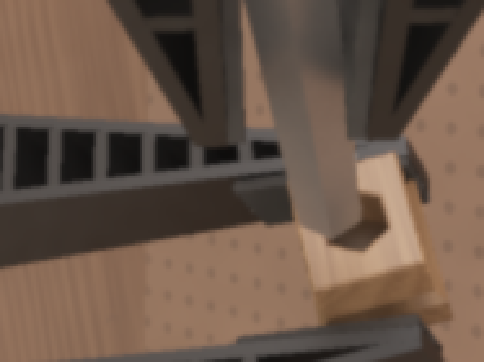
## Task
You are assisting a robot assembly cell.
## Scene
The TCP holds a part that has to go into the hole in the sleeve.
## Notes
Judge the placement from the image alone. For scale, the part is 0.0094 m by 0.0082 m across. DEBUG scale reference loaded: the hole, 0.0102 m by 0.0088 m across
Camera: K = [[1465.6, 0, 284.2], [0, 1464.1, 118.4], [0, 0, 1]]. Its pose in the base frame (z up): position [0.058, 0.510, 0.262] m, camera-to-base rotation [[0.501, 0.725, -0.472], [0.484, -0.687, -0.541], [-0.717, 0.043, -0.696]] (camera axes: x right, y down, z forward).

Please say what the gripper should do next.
Tilt the part's back end 4 deg left and 8 deg away from the camera, pivoting on its tip. Roll it 9 deg counterclockwise, as seen from its back end. Move the part 2 mm right and 4 mm away from the camera. Then push it straight in.
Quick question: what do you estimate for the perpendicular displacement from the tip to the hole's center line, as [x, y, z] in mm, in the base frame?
[-3.2, 2.3, -2.2]
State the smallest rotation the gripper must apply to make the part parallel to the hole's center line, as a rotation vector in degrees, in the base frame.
[3, -6, 6]
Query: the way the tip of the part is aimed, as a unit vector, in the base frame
[-0.14, -0.71, -0.69]
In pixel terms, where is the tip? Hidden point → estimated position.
(329, 206)
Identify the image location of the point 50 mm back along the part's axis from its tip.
(303, 58)
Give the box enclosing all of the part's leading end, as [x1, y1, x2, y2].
[301, 179, 356, 235]
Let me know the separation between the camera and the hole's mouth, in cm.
20.9 cm
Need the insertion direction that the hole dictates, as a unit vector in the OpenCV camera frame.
[0.19, 0.44, 0.88]
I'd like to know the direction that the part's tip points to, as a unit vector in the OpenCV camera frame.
[0.08, 0.35, 0.93]
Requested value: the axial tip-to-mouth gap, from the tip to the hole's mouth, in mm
15 mm
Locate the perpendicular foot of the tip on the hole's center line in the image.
(336, 175)
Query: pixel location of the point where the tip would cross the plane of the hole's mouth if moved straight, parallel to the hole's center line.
(347, 249)
